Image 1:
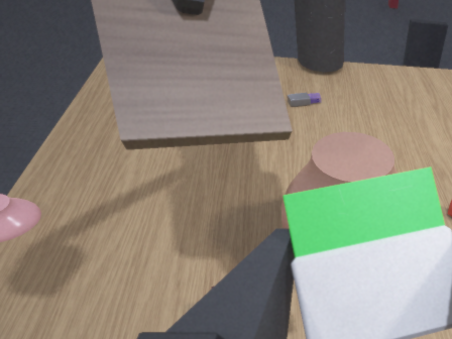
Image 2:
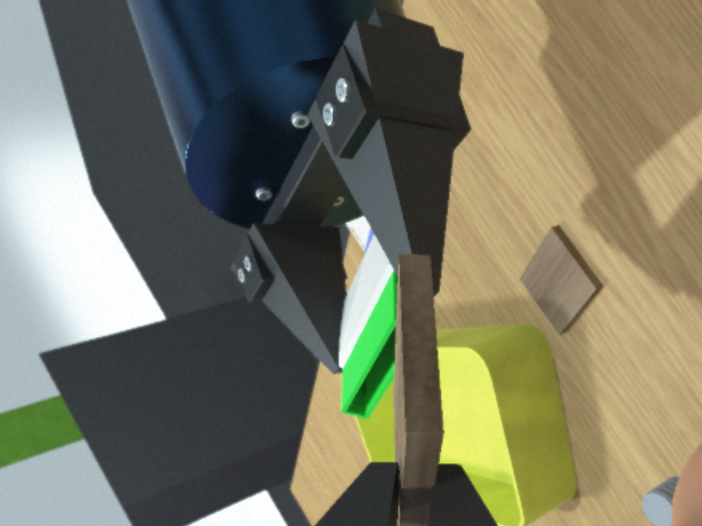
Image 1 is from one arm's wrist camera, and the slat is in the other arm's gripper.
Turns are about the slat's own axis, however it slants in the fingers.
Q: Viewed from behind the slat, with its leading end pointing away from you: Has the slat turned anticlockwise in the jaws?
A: no
